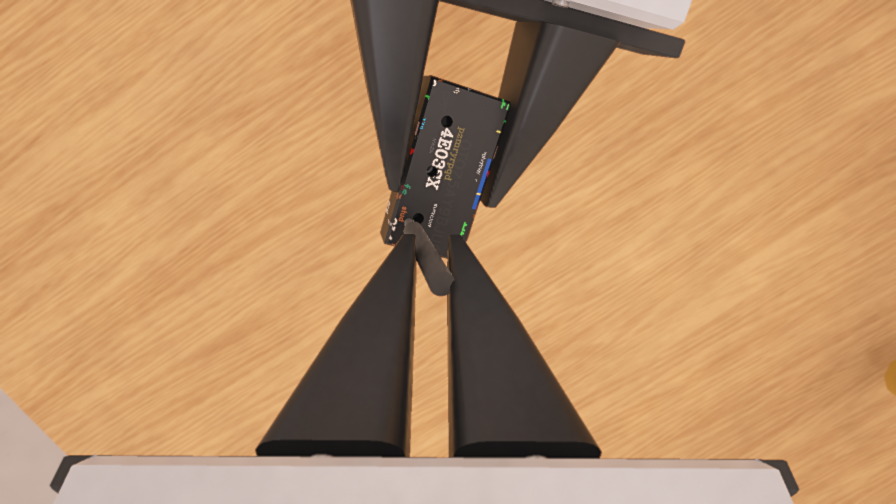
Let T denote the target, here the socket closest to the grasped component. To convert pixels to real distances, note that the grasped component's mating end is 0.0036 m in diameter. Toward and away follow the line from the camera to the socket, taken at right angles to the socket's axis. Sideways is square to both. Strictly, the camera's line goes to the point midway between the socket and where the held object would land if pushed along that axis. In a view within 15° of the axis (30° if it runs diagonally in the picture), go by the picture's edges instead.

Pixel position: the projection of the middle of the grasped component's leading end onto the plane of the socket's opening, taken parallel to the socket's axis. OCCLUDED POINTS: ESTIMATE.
(408, 222)

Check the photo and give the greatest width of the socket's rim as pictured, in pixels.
12 px

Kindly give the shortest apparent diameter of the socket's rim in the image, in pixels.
11 px

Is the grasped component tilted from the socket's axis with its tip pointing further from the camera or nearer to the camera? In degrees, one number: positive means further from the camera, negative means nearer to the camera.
0.4

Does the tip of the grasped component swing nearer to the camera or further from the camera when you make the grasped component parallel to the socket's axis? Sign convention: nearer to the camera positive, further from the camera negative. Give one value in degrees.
0.4

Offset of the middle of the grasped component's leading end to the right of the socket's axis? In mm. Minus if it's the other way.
-3.5

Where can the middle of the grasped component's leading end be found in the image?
(409, 223)

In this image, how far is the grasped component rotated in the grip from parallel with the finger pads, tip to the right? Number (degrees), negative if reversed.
-10.3

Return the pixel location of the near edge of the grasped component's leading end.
(406, 219)

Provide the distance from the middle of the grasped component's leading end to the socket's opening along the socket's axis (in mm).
1.7 mm

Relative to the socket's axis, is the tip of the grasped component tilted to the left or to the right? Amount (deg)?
Right, 0.4°

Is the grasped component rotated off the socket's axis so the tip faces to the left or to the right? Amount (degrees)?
Right, 0.4°

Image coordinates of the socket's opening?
(418, 218)
